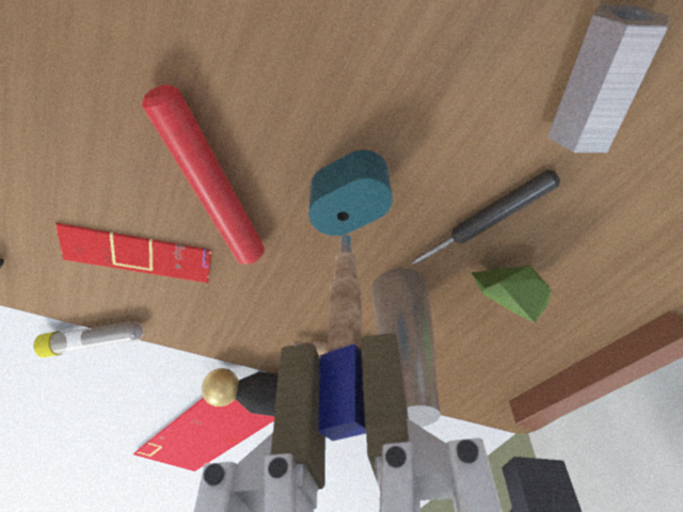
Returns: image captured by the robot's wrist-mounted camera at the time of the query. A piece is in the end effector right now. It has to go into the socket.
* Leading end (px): [346, 238]
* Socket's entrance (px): [342, 216]
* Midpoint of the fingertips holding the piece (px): [343, 357]
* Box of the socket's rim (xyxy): [336, 211, 349, 221]
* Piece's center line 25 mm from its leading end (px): [345, 293]
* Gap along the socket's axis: 14 mm
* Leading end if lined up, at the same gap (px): [343, 241]
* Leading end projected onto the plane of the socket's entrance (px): [345, 213]
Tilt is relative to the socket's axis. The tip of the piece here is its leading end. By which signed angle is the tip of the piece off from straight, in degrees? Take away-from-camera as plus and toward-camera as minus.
-3°
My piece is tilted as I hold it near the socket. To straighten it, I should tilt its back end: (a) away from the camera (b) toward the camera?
b
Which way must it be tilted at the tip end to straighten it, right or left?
left
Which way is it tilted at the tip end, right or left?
right
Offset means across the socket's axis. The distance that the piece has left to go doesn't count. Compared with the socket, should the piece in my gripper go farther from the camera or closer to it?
It should go farther from the camera.
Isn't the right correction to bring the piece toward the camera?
No
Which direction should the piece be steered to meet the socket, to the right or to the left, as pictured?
It should be steered to the left.
